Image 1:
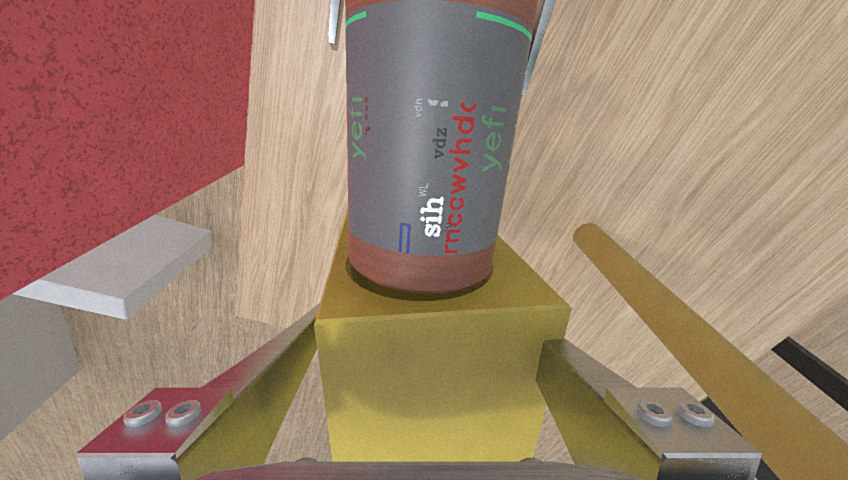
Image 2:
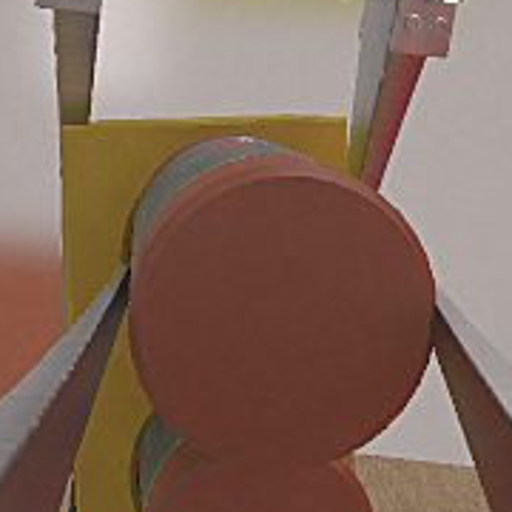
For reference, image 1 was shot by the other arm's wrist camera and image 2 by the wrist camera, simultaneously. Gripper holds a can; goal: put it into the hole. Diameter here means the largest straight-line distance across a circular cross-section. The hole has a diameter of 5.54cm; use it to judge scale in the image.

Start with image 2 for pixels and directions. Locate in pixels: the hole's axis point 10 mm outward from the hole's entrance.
(234, 258)

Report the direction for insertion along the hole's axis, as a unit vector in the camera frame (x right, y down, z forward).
[-0.18, -0.04, 0.98]

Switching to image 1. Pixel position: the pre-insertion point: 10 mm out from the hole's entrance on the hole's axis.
(420, 237)

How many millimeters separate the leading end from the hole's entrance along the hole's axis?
3.4 mm

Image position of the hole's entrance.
(419, 259)

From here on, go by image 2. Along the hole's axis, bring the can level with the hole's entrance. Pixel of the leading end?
(230, 229)

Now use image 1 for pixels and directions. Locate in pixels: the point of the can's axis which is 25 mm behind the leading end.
(425, 195)

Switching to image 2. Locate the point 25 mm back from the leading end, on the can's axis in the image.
(242, 248)

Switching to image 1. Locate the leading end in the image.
(420, 259)

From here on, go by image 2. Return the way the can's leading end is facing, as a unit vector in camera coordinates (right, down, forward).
[-0.13, -0.07, 0.99]

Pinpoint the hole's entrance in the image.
(228, 252)

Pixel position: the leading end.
(231, 231)

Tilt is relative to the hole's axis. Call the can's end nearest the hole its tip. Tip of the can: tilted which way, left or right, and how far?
2.8° to the right

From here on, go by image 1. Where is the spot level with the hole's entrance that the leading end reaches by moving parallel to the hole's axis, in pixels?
(420, 267)

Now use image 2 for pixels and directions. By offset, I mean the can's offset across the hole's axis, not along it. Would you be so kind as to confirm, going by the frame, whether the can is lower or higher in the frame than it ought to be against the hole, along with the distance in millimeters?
Higher, 6.4 mm

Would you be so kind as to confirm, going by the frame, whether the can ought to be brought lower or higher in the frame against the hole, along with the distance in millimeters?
Lower, 6.4 mm

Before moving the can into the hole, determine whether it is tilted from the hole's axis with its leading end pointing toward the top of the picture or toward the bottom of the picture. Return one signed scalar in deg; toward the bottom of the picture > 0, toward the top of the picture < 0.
-1.2

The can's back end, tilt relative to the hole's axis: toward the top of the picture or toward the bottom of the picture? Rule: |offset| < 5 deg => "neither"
neither

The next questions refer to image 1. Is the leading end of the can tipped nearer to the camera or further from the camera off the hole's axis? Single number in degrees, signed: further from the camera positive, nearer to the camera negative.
-1.5
